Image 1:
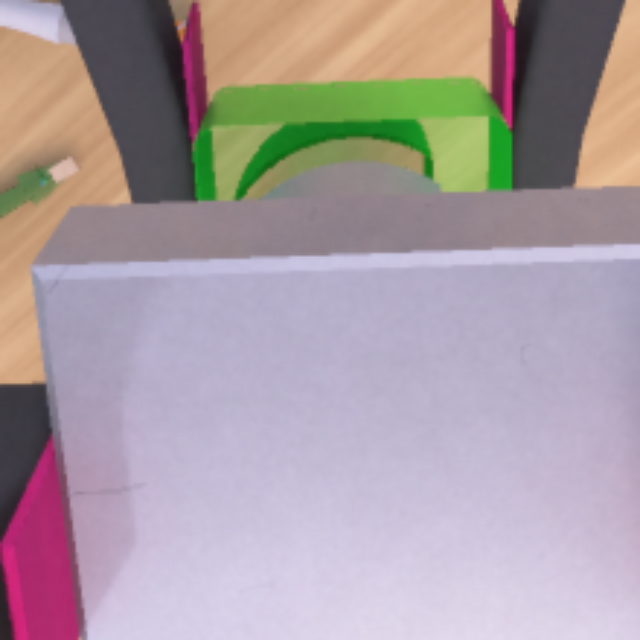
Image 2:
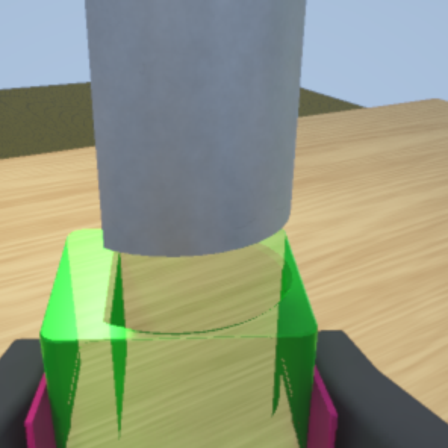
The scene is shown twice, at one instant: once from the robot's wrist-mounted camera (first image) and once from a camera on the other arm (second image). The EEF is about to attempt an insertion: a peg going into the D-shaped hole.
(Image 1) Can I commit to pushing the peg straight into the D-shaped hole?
Yes. It's lined up and straight, so slide it straight in.
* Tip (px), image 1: (359, 303)
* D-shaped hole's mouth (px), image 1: (357, 275)
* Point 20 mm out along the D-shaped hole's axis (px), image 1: (360, 320)
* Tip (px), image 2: (175, 208)
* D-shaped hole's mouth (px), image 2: (177, 274)
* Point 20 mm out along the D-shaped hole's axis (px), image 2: (174, 169)
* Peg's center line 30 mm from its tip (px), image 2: (172, 24)
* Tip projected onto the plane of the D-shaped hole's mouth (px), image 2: (177, 274)
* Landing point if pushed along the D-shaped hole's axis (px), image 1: (357, 275)
